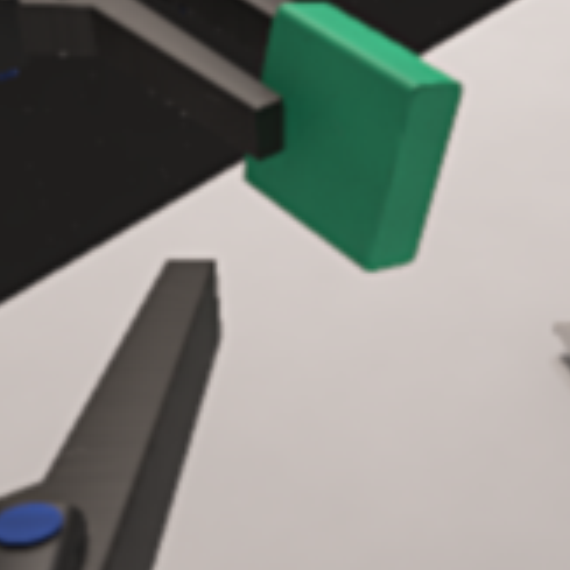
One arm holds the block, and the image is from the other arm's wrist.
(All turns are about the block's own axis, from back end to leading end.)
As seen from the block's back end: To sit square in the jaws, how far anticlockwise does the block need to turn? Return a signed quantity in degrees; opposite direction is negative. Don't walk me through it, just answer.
-17
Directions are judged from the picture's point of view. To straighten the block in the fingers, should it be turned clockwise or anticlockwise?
Anticlockwise
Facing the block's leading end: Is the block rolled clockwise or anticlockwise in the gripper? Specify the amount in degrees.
Clockwise, 17°
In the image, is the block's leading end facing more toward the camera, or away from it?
Toward
